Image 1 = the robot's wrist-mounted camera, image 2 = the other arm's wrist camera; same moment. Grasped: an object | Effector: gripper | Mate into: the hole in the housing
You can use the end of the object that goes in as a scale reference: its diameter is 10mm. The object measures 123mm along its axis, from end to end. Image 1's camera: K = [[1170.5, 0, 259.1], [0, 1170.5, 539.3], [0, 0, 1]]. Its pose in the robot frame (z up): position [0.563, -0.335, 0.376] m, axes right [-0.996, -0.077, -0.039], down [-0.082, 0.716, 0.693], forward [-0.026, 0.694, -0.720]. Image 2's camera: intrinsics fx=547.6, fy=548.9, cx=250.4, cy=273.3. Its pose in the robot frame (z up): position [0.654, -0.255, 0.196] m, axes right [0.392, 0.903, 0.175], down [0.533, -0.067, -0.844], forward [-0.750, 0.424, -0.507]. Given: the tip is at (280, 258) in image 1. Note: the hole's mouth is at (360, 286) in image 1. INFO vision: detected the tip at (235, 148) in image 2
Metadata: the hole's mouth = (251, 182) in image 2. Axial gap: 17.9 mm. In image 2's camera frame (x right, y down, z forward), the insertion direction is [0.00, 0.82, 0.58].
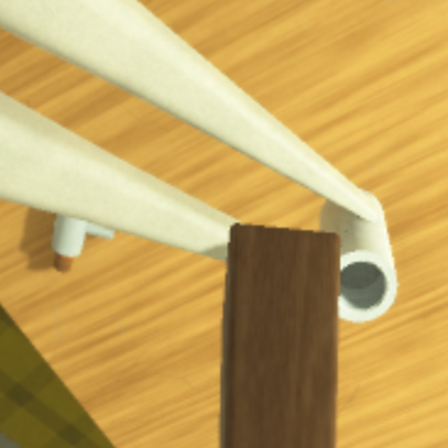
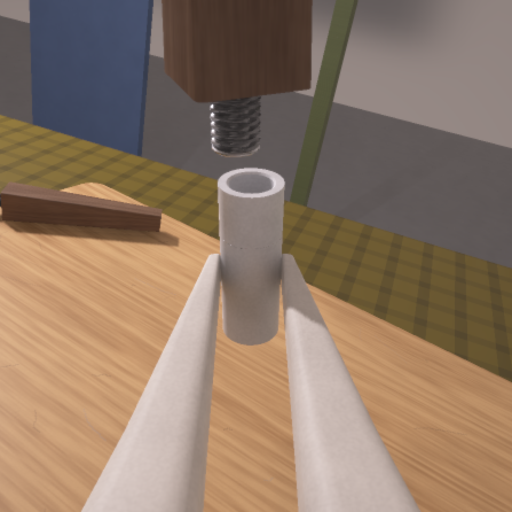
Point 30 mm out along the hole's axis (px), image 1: (367, 340)
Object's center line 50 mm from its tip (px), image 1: (278, 359)
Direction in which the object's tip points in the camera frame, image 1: [0.02, -0.55, 0.84]
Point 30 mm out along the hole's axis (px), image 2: (251, 56)
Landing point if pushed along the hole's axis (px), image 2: (236, 226)
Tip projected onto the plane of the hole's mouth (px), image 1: (281, 229)
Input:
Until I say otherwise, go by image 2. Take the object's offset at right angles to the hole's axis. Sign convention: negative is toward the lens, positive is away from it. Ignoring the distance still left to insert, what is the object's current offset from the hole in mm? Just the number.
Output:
-22
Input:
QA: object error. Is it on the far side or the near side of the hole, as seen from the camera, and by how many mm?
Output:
Near side, 22 mm
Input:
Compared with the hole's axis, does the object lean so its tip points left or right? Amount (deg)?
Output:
0 degrees
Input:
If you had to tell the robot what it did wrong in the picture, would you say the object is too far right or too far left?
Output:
I'd say it's too far left.
